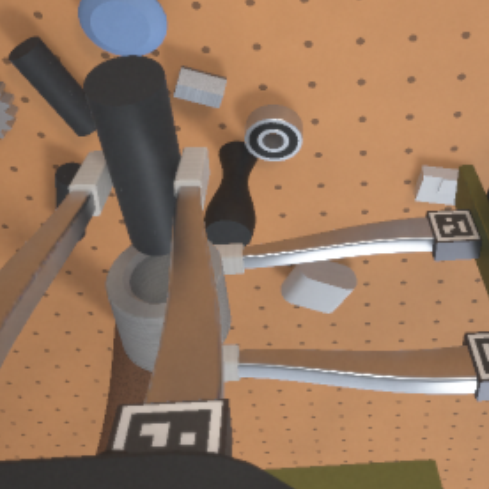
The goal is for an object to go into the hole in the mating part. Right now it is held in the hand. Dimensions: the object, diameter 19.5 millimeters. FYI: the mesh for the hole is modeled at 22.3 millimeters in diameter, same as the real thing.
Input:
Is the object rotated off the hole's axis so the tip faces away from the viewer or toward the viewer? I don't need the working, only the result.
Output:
away
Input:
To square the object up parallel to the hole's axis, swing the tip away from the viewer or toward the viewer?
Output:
toward
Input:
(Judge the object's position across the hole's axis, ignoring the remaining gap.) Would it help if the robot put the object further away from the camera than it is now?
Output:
No
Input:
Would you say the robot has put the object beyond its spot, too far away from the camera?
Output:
Yes
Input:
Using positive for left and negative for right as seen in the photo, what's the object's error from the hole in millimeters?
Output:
-2.1 mm
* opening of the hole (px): (164, 271)
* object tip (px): (161, 229)
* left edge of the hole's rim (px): (128, 281)
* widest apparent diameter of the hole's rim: 73 px
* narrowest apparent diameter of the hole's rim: 50 px
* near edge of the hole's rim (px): (170, 296)
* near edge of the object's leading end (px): (167, 254)
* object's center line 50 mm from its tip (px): (131, 106)
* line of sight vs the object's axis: 39°
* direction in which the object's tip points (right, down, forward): [0.00, 0.74, 0.67]
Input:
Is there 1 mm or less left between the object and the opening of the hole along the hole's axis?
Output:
no
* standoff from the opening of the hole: 15.9 mm
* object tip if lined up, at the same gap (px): (155, 234)
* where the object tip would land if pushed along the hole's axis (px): (170, 266)
